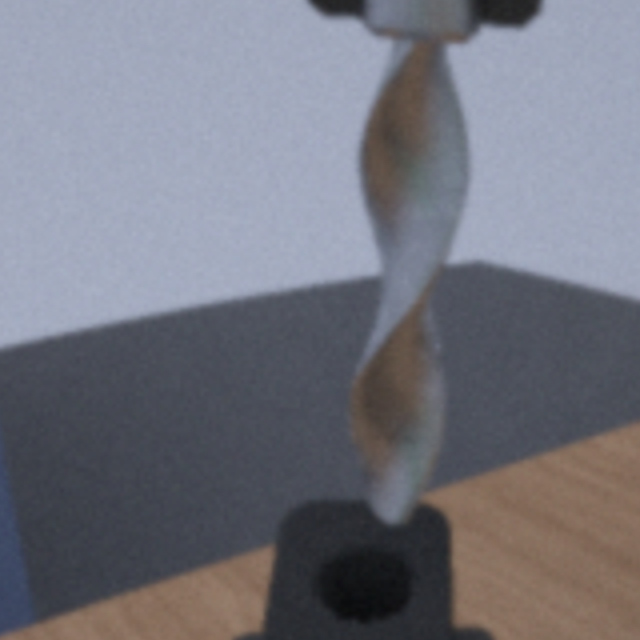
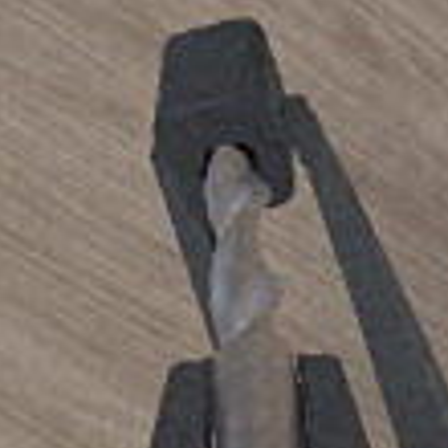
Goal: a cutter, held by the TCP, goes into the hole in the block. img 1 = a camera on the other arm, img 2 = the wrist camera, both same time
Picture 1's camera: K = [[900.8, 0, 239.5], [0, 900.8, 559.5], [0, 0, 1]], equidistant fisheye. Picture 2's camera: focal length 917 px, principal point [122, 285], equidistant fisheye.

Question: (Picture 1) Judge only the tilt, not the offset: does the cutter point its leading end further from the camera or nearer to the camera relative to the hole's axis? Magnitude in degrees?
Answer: nearer, 9 degrees
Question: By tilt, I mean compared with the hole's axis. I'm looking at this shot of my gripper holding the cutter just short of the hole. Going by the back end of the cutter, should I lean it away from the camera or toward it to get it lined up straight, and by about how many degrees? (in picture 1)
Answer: Toward the camera, 9°
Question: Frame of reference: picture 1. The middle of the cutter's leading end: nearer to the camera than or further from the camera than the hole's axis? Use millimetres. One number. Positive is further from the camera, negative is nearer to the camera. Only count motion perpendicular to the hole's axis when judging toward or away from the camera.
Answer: 6
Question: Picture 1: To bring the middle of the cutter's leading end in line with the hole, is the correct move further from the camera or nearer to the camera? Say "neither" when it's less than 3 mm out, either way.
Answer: nearer
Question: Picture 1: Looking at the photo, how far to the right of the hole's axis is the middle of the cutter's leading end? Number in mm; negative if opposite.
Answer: 3
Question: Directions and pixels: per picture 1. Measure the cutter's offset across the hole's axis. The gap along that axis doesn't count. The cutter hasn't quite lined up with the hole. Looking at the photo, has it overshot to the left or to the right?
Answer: It has overshot to the right.
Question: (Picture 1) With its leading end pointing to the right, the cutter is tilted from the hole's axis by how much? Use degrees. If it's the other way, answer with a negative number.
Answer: -6
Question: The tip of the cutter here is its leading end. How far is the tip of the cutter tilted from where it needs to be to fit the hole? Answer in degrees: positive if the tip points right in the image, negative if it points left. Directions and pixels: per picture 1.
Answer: -6°
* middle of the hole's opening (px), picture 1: [365, 582]
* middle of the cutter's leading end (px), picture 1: [388, 498]
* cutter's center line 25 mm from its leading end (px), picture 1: [405, 304]
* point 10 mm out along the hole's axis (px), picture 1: [362, 523]
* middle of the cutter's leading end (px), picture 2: [235, 167]
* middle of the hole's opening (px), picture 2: [231, 168]
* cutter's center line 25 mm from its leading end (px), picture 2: [243, 242]
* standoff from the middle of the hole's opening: 8 mm
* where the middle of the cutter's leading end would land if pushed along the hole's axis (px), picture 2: [235, 140]
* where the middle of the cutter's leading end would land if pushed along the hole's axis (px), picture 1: [389, 546]
